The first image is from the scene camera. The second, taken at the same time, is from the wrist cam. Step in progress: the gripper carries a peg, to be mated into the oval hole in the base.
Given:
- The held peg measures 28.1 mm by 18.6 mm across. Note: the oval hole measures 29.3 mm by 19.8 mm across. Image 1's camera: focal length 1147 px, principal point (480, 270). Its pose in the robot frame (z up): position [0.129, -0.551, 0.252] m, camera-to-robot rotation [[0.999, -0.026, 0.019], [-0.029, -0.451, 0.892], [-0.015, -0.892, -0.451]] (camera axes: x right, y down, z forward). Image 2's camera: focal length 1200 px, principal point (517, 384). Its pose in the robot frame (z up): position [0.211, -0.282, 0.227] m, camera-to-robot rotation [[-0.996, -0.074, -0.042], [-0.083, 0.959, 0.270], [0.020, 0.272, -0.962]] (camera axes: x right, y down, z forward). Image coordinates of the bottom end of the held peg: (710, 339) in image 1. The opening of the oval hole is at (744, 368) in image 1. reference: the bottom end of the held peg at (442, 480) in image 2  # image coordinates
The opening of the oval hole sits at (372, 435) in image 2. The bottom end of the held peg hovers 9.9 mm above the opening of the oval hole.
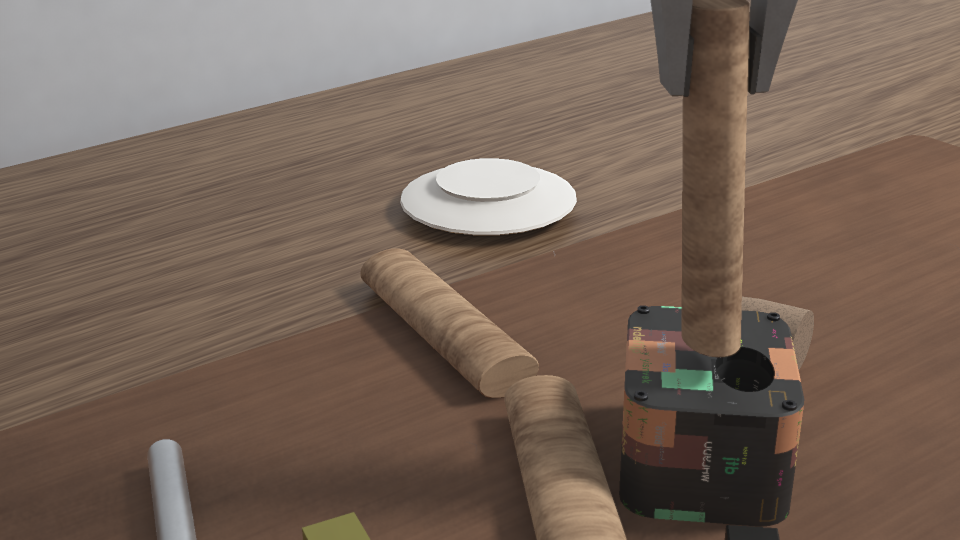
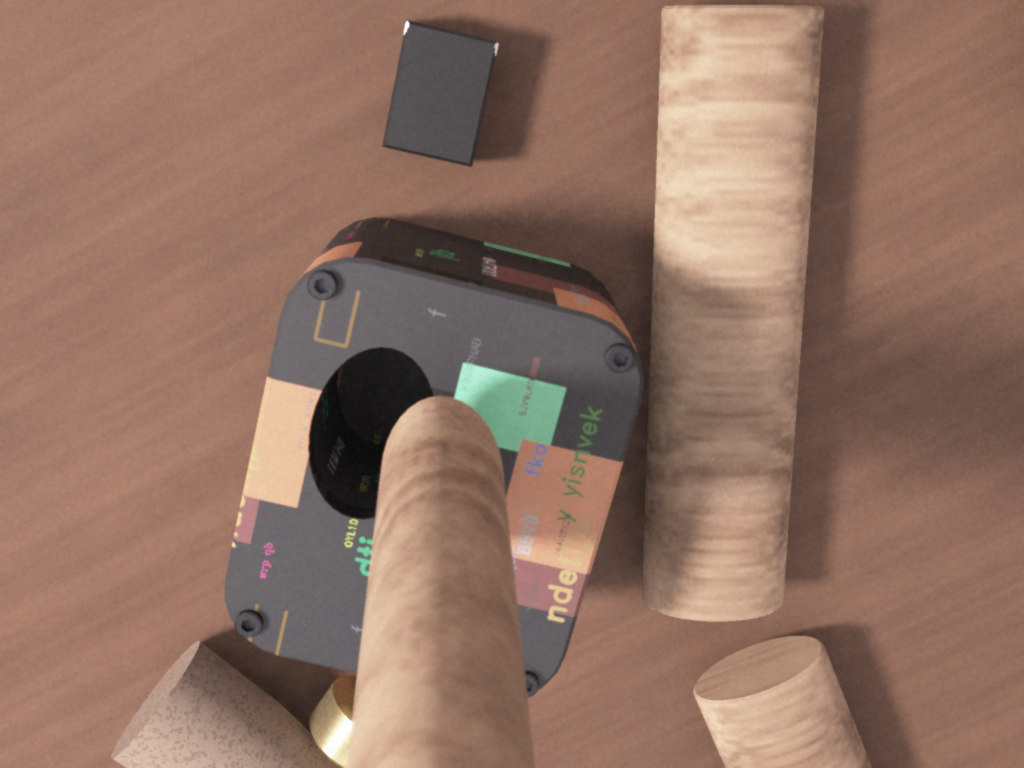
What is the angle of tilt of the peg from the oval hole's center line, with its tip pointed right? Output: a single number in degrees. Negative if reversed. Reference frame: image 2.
-3
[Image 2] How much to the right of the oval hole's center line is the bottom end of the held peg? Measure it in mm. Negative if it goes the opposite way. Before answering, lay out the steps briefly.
Tip at (442, 480), oval hole at (372, 435)
Gap along the axis ≈ 9.9 mm
Pushed straight in, it lands at (445, 458)
Its miss has a component of 76.2 px right
Scale that way ≈ 6.28 px/mm
Offset = 76.2 / 6.28 = 12.1 mm
=> +12.1
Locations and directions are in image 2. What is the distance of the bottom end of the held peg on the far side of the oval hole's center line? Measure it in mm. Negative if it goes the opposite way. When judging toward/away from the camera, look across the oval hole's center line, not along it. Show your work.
Image 2: tip at (442, 480), oval hole at (372, 435)
Image 1: tip at (710, 339), oval hole at (744, 368)
Let g be the gap along the axis, d the offset away from image 2's camera, and s the offset to the right in image 2
s ≈ 12.1 mm
In image 2 it looks 3.6 mm out along the axis: 0.33 g + 0.94 d - 0.09 s = 3.6
In image 1 it looks 8.3 mm out along the axis: 0.86 g + 0.51 d - 0.08 s = 8.3
Solving: g = 9.9 mm, d = 1.5 mm
=> +1.5
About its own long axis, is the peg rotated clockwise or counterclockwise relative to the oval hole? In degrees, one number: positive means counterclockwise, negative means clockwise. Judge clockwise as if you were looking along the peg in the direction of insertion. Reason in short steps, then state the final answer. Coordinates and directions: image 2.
Across its tip, its midline runs from (385, 482) to (499, 478)
Matched to the oval hole, that would run from (386, 468) to (497, 492)
So it's rolled about 15° counterclockwise
=> +15
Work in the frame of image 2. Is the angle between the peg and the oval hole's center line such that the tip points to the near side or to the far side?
Near side
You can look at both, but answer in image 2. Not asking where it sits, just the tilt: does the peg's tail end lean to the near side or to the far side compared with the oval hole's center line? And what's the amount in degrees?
5° to the far side
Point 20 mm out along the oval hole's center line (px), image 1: (750, 317)
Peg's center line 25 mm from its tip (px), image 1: (711, 271)
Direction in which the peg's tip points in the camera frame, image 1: [0.06, 0.93, 0.37]
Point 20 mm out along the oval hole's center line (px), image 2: (358, 478)
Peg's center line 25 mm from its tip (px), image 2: (442, 561)
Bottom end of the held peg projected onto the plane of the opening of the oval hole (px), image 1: (708, 364)
